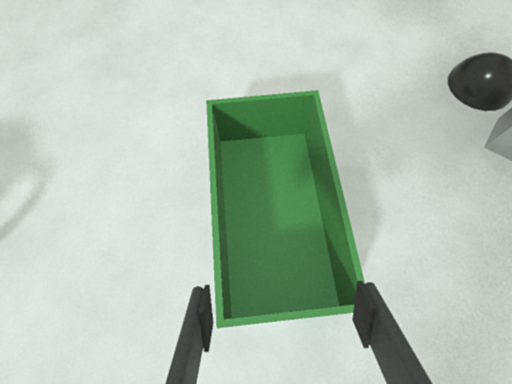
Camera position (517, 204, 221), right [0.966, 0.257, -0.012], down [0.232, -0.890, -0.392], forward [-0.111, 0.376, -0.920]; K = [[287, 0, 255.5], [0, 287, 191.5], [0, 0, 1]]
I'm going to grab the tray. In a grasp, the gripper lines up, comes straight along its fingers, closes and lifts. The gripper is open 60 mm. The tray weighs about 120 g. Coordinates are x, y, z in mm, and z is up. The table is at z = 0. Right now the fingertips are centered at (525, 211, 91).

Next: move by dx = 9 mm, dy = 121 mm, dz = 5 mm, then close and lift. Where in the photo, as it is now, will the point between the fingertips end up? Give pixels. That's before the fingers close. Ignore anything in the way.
(346, 82)

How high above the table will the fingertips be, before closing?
96 mm

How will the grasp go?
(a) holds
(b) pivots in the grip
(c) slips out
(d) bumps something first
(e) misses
e

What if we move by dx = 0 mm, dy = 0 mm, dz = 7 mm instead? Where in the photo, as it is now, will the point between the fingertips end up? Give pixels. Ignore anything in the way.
(284, 301)

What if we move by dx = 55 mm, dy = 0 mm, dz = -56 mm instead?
(368, 332)

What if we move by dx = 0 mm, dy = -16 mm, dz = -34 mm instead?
(271, 336)

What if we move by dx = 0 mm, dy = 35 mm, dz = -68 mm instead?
(286, 253)
